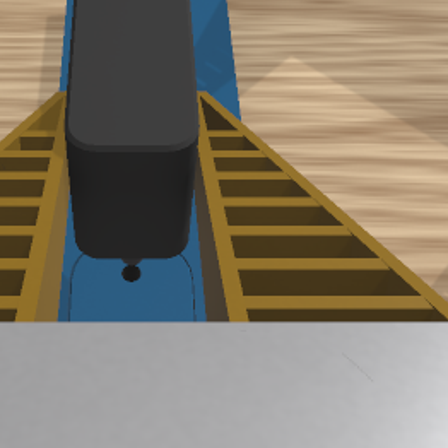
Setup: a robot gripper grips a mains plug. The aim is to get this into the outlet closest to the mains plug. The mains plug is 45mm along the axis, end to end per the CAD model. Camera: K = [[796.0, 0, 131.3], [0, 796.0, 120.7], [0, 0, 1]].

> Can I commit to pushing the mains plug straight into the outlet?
Yes. It's lined up and straight, so push it straight in.
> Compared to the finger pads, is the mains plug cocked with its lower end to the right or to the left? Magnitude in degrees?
0°
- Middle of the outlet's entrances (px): [131, 308]
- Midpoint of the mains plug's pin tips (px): [131, 216]
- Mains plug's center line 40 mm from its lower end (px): [131, 75]
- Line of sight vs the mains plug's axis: 35°
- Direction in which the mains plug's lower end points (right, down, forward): [0.00, 0.66, 0.75]
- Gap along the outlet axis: 0.038 m
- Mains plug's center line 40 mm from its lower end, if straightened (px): [132, 76]
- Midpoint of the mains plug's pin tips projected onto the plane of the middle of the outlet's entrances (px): [131, 308]
